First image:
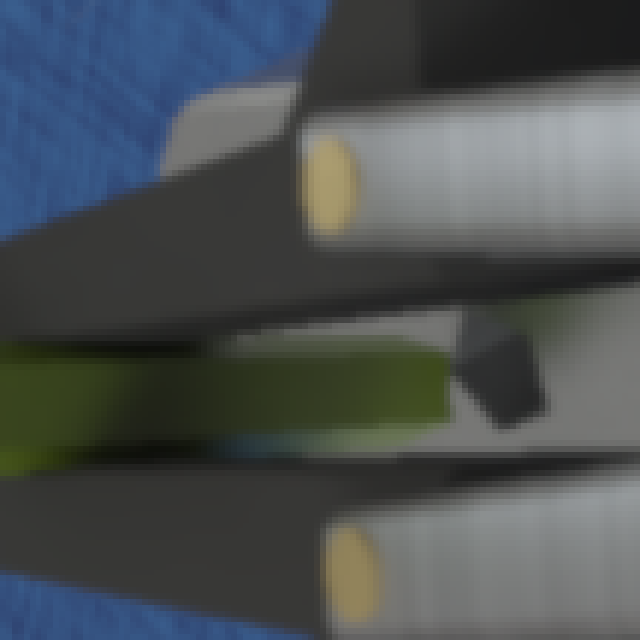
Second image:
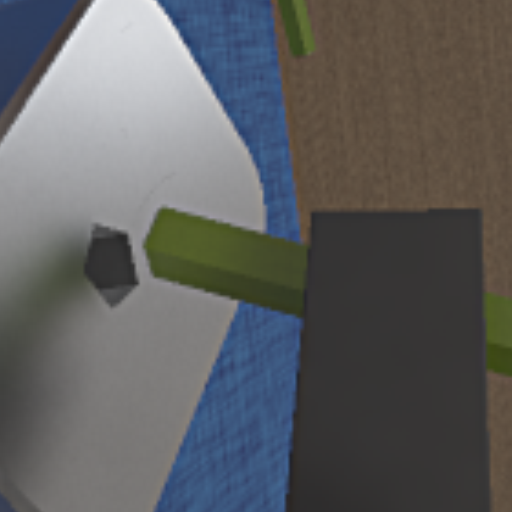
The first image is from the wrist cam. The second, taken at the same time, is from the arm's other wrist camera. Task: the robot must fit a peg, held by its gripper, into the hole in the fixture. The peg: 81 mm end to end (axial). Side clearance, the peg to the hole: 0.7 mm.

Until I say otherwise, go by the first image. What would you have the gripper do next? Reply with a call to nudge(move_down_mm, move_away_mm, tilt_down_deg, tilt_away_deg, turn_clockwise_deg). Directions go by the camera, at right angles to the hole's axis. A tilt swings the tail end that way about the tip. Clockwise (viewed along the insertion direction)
nudge(2.1, -3.7, 17, 17, 3)
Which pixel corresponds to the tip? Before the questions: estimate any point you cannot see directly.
[416, 388]
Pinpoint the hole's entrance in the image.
[498, 372]
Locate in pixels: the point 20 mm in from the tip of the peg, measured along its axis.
[243, 396]
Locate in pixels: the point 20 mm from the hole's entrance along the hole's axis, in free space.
[316, 478]
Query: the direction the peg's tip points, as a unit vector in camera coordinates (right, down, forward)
[0.73, -0.04, 0.68]
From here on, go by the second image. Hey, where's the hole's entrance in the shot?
[111, 264]
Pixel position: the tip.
[158, 238]
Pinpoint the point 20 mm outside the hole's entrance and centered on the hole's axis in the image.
[253, 242]
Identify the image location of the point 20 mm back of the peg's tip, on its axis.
[309, 279]
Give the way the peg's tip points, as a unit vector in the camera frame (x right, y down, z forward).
[-0.94, -0.25, 0.22]
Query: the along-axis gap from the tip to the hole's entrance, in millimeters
5
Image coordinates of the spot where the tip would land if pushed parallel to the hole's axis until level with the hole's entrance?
[126, 243]
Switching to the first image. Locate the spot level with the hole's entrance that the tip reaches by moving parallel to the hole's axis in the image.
[458, 365]
